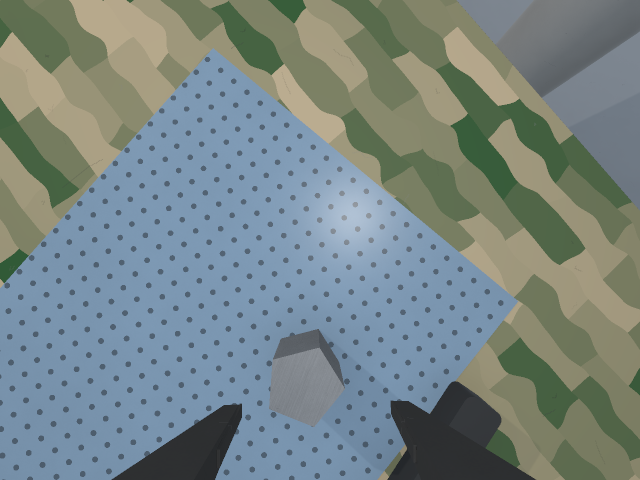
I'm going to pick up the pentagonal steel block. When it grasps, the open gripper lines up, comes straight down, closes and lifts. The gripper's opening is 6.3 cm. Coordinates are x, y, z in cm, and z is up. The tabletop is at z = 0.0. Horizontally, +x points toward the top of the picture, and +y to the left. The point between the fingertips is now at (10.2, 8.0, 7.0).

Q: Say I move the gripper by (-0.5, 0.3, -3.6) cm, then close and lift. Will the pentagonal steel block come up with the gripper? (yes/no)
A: yes

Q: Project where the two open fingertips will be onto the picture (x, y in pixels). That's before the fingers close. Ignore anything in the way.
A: (252, 383) and (367, 381)

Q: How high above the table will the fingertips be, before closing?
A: 3.4 cm

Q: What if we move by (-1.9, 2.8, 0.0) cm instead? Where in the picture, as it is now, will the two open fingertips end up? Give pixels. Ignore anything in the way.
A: (173, 457) and (324, 453)

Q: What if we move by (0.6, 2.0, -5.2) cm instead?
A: (230, 353) and (335, 351)

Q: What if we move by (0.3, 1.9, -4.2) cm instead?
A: (226, 364) and (337, 362)

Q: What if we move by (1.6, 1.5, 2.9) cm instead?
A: (174, 408) and (367, 403)

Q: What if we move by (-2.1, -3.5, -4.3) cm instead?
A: (322, 406) and (432, 404)

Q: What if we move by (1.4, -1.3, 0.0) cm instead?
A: (272, 375) and (420, 372)

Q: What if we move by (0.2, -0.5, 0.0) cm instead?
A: (254, 405) and (402, 401)
